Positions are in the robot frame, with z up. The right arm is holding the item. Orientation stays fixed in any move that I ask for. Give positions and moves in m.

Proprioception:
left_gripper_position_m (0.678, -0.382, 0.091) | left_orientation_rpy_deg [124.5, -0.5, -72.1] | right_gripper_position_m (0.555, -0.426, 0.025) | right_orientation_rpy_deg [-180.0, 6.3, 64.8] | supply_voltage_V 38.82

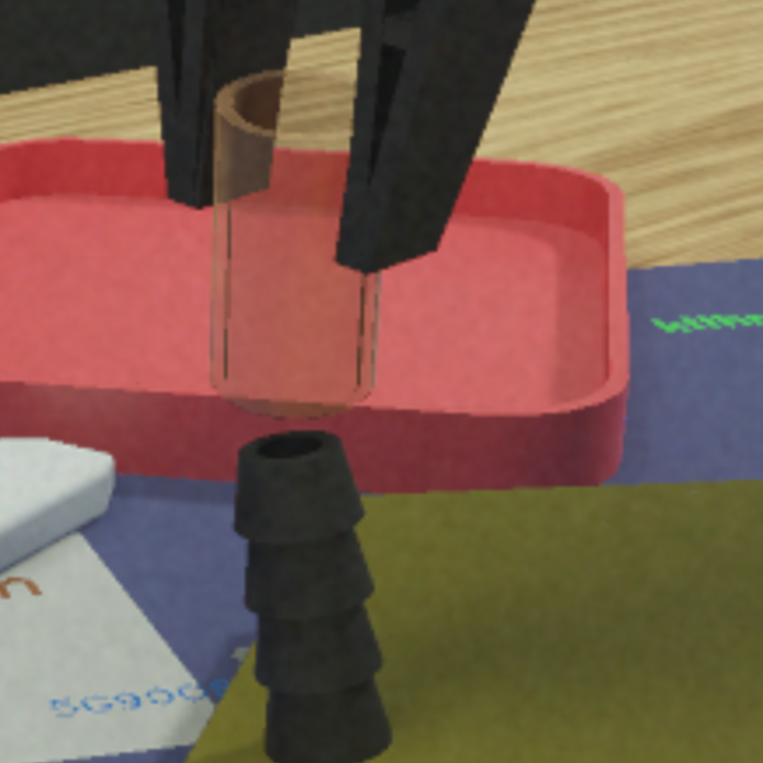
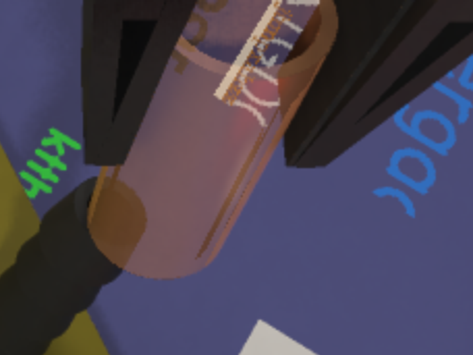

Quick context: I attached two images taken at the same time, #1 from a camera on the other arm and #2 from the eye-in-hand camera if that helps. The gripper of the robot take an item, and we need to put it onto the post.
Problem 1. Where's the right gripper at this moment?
(0.555, -0.426, 0.025)
